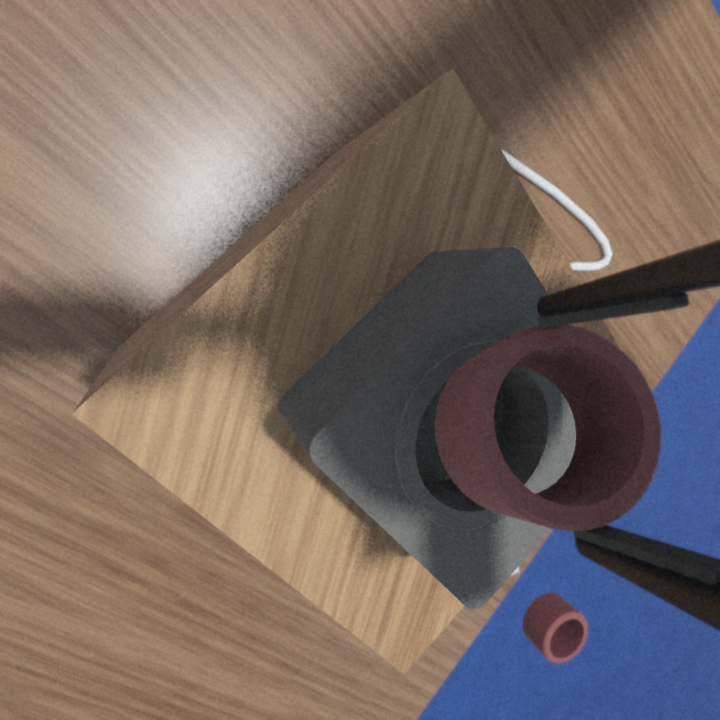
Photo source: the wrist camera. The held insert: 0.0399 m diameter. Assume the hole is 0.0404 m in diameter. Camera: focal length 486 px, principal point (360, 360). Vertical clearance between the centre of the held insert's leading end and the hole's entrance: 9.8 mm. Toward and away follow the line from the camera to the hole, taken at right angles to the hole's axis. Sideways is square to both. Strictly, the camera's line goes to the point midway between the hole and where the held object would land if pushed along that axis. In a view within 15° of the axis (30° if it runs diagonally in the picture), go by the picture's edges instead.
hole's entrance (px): (485, 438)
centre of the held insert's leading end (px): (515, 429)
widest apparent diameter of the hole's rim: 156 px
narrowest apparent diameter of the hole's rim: 125 px
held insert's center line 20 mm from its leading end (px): (560, 424)
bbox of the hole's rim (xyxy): [415, 362, 548, 511]
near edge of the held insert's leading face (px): (439, 398)
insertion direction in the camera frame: [-0.35, -0.18, 0.92]
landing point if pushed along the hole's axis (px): (491, 417)
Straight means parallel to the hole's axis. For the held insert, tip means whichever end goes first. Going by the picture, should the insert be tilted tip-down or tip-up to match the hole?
tip-up
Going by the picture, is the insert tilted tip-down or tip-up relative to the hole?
tip-down
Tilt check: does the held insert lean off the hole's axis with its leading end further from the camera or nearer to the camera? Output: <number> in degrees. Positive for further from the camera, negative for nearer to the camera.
21
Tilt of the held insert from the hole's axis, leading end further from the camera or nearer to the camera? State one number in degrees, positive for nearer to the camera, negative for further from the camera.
-21
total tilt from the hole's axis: 25°
